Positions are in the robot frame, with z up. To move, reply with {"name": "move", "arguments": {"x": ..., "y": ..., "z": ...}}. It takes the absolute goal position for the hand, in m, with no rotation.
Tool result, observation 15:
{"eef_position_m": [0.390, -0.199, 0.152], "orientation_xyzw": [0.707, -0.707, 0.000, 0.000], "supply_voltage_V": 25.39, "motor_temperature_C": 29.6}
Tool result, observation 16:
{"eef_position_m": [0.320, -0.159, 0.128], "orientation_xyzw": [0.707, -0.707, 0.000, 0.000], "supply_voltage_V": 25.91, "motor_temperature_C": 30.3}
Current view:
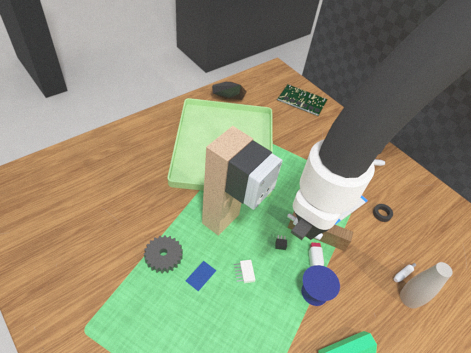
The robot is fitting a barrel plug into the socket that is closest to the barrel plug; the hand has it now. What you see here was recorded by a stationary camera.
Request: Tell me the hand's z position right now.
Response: 0.128 m
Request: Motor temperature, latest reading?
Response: 30.3 C
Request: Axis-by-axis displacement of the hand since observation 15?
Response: [-0.070, 0.040, -0.024]
